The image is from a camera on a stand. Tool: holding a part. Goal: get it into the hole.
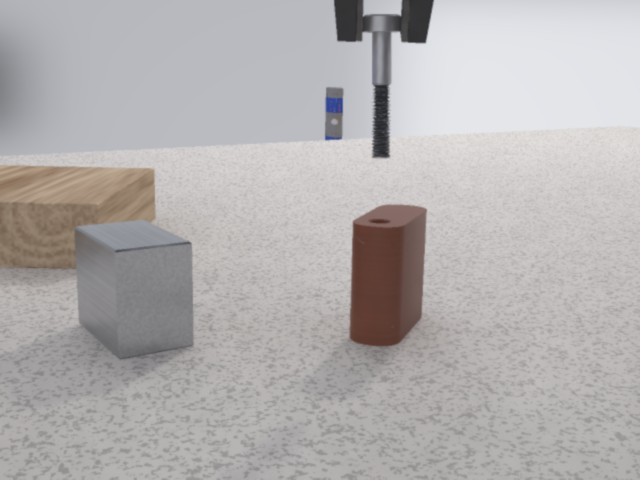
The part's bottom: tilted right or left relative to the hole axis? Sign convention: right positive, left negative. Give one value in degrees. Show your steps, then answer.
Bottom at (381, 157)
50 mm back along its center line: (381, 30)
If it were straight, that would be at (385, 30)
The difference has a component of 3.6 px left
At about 2.55 px/mm, that's 3.6 / 2.55 = 1.4 mm
Its upper end leans asin(1.4 / 50) = 2° that way, so its bottom points right
=> 2
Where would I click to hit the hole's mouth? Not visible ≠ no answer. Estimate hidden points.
(379, 221)
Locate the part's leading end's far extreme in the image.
(381, 156)
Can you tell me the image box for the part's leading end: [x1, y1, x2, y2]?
[371, 156, 390, 158]
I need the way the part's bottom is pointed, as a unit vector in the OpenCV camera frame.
[0.01, 0.98, 0.20]
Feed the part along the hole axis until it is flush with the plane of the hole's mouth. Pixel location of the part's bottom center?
(378, 223)
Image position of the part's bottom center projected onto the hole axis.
(381, 156)
